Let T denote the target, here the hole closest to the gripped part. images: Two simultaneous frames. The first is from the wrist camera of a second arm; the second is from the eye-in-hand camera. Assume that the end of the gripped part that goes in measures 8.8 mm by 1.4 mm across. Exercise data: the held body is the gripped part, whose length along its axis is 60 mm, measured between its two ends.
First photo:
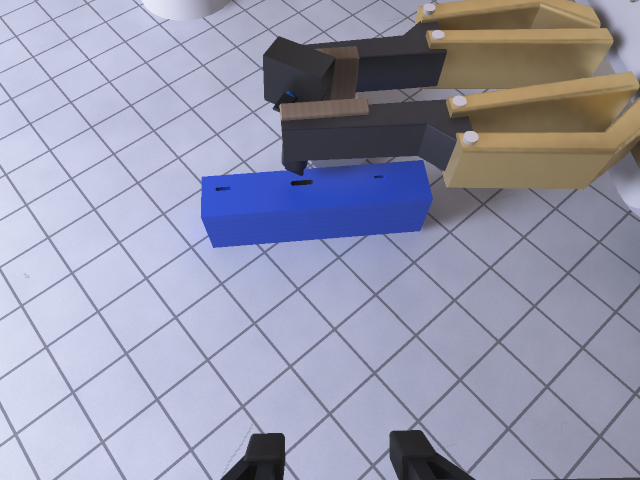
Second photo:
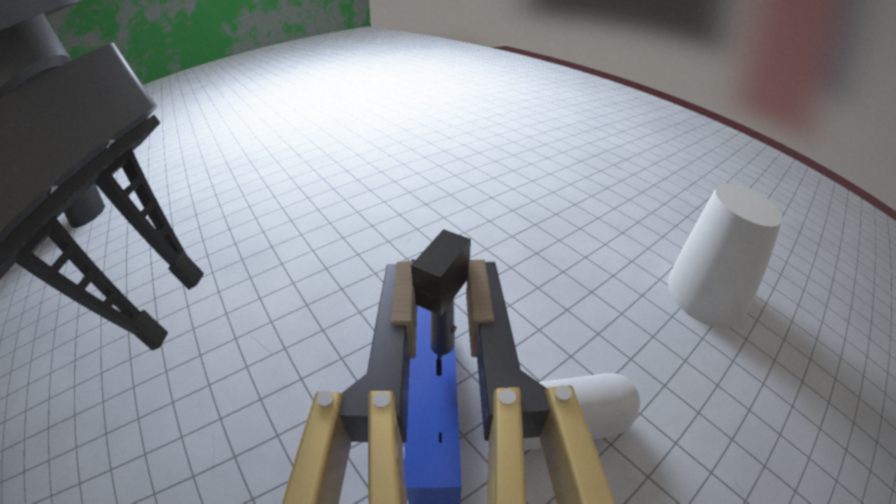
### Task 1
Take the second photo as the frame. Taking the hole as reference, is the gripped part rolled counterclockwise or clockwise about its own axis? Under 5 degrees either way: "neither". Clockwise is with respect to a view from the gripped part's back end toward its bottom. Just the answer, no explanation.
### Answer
clockwise

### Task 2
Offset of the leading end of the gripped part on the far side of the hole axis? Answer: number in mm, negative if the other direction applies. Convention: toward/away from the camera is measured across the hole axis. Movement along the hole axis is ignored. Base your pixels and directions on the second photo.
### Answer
+3.1

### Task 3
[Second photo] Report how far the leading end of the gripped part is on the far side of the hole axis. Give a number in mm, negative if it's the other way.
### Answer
+3.1

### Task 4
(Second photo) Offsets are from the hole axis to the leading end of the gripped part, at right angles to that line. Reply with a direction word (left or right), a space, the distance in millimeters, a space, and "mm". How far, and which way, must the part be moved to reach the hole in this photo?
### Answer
left 1.9 mm

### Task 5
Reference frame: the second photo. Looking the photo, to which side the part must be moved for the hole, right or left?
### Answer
Left

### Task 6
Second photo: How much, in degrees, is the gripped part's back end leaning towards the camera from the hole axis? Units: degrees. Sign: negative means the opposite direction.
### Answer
+3.9

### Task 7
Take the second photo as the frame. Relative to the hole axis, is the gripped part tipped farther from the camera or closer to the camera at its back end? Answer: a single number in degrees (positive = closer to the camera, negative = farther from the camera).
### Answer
+3.9

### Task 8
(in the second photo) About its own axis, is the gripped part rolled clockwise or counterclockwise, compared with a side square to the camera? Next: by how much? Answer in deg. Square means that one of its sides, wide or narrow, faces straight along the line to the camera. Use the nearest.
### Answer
30.3 degrees clockwise

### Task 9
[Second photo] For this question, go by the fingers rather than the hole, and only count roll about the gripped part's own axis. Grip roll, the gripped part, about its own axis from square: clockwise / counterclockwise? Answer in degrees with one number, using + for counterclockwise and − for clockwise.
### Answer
-30.9
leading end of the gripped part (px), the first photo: (294, 171)
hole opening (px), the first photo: (301, 182)
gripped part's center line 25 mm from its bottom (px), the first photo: (295, 131)
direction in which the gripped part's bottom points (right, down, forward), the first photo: [-0.06, 0.48, 0.87]
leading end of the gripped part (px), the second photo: (442, 353)
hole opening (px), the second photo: (438, 367)
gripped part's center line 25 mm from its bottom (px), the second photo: (442, 317)
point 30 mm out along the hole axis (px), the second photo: (437, 321)
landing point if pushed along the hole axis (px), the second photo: (443, 361)
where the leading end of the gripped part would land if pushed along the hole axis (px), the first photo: (294, 179)
